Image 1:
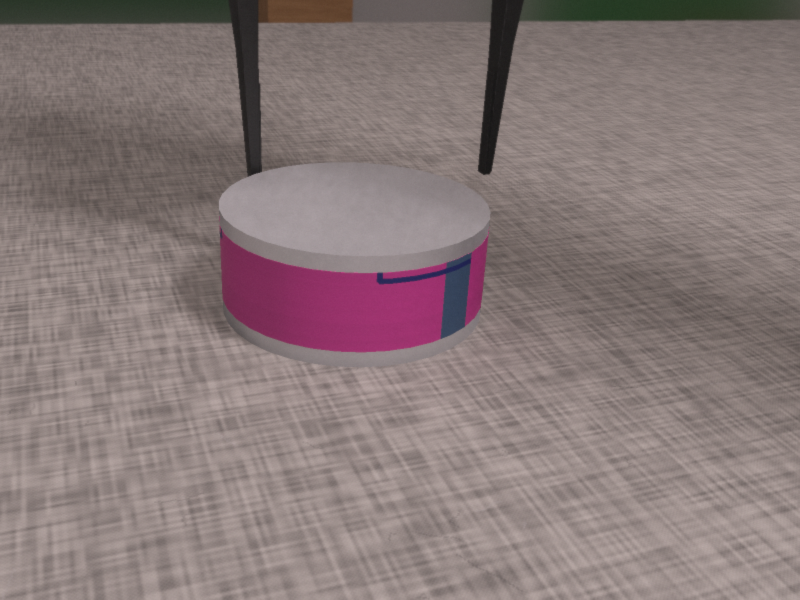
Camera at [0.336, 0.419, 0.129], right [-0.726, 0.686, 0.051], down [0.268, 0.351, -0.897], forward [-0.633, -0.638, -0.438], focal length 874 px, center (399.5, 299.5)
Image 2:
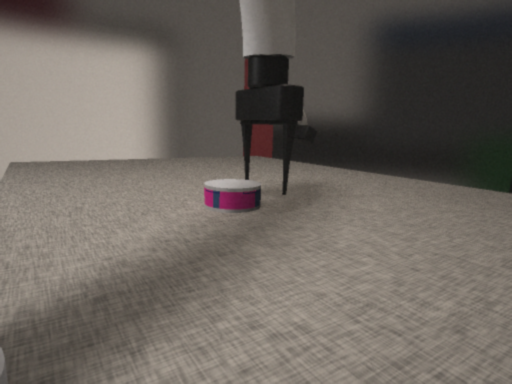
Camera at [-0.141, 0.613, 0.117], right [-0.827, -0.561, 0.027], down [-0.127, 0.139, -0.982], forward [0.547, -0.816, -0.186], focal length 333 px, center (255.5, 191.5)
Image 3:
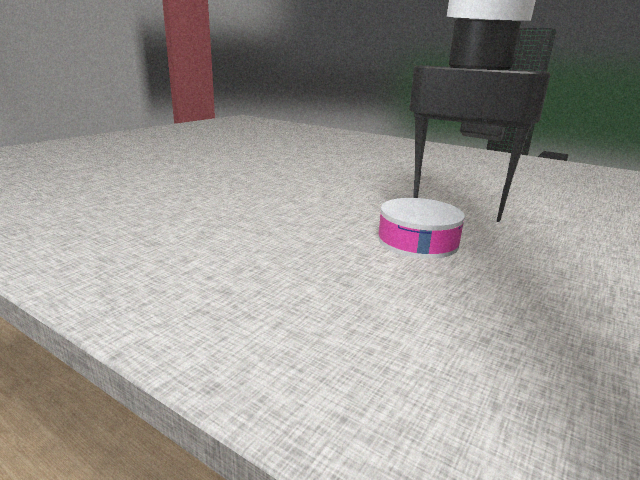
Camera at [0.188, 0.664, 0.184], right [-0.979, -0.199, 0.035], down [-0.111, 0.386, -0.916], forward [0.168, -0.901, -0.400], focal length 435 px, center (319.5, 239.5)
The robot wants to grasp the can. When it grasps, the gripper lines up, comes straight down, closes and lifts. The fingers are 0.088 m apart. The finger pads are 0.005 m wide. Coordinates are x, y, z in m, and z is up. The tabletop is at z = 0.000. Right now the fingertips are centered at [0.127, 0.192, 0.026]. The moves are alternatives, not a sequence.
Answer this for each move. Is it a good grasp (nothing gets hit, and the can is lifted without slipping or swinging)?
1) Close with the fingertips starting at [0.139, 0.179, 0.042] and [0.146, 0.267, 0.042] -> No.
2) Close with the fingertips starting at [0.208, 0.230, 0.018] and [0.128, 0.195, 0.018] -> Yes.
